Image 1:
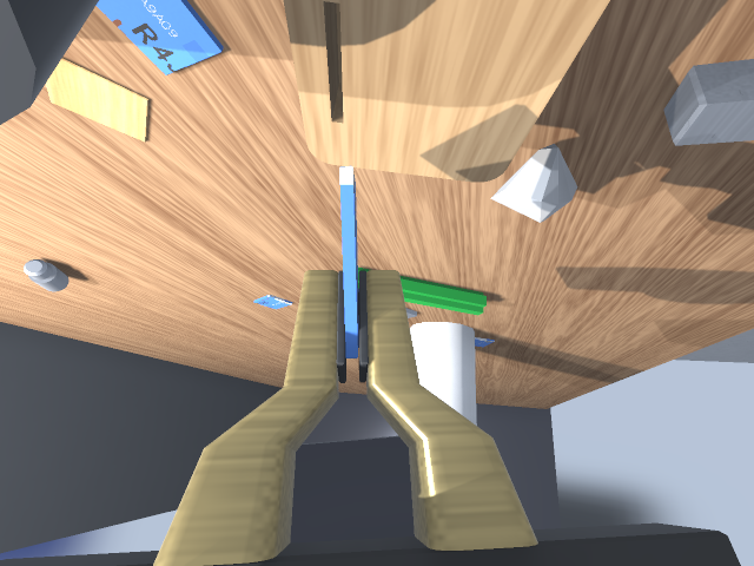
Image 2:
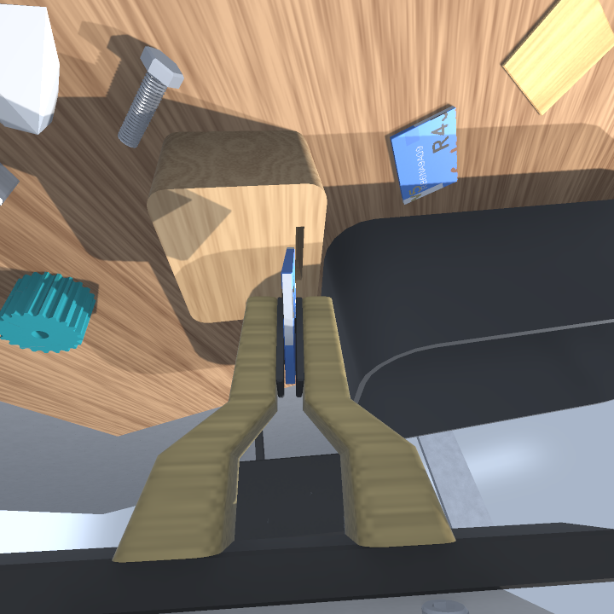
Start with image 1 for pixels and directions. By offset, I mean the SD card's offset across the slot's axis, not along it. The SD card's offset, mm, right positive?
6 mm

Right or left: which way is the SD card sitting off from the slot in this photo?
right

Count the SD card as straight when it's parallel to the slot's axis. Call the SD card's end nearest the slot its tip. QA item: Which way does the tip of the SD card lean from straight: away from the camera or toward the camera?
The tip leans 31° toward the camera.

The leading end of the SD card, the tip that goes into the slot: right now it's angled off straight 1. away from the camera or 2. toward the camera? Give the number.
2

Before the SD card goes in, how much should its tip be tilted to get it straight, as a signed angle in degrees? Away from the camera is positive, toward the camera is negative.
+31°

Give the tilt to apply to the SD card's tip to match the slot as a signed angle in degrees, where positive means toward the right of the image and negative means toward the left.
+13°

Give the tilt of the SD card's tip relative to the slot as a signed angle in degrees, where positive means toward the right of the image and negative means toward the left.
-13°

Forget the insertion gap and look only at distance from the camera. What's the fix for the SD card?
Move it toward the camera.
